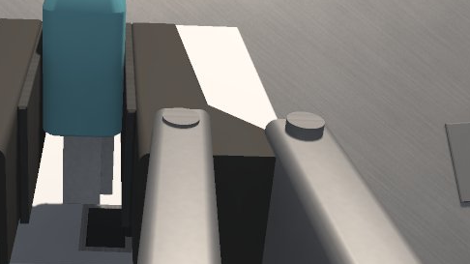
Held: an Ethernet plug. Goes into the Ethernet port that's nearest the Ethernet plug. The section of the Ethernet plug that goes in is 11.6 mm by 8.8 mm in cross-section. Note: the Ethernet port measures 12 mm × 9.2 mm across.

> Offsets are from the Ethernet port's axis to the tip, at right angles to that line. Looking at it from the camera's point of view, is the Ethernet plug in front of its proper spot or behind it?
behind
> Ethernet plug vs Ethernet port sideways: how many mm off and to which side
5 mm, left
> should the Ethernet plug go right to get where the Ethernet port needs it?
yes
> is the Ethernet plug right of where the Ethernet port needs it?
no
